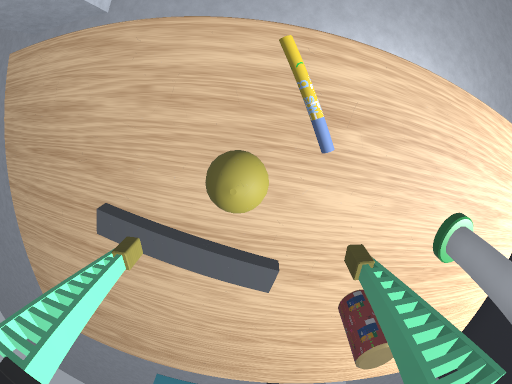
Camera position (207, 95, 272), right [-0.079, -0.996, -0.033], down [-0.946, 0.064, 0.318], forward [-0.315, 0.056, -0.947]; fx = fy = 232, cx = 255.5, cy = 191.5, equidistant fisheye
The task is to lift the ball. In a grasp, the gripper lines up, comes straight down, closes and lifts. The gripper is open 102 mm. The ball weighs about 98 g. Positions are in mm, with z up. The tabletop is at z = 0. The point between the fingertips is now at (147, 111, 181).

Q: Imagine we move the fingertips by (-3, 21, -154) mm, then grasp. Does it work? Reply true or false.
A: true

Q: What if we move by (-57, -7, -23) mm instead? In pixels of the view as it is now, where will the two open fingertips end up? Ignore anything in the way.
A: (189, 297) and (335, 300)

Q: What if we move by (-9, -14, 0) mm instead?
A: (170, 261) and (368, 264)

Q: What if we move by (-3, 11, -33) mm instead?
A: (151, 223) and (311, 228)

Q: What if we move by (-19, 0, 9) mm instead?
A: (145, 284) and (345, 293)
